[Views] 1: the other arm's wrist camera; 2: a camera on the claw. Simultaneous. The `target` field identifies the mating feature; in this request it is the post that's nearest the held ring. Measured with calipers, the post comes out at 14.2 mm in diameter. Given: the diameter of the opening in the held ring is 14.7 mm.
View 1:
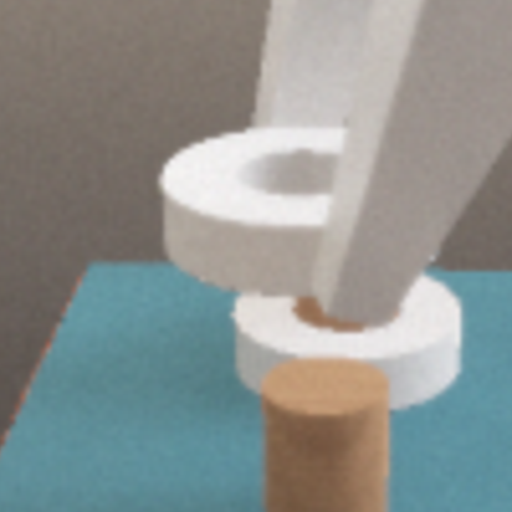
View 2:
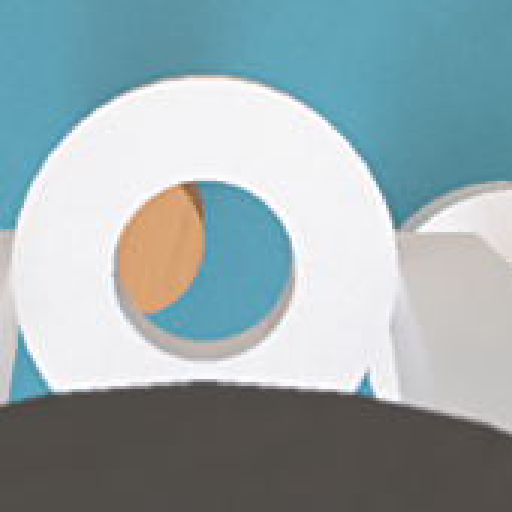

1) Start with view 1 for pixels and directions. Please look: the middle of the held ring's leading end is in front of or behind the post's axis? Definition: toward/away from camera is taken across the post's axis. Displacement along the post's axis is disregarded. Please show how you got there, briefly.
Leading end at [302, 241], post at [325, 383]
Gap along the axis ≈ 14.3 mm
Pushed straight on, it lands at [304, 356]
Its miss has a component of 28.0 px away from the viewer
Scale that way ≈ 4.05 px/mm
Offset = 28.0 / 4.05 = 6.9 mm
Answer: Behind
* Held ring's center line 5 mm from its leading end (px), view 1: [302, 199]
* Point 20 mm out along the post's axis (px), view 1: [324, 217]
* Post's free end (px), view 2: [127, 241]
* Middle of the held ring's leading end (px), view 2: [204, 255]
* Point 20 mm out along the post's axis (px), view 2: [114, 276]
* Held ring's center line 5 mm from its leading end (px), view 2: [204, 264]
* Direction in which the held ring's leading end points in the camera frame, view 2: [-0.02, -0.03, 1.00]
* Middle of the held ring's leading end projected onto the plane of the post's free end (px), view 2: [204, 232]
